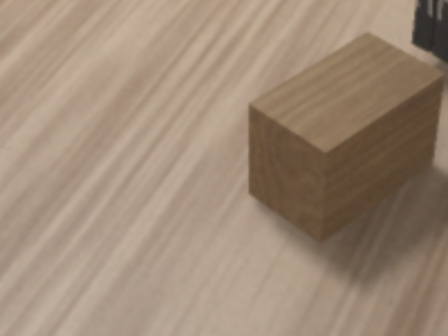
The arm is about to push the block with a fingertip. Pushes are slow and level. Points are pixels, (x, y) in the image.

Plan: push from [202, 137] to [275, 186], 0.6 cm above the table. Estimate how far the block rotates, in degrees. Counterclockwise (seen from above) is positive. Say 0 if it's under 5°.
28
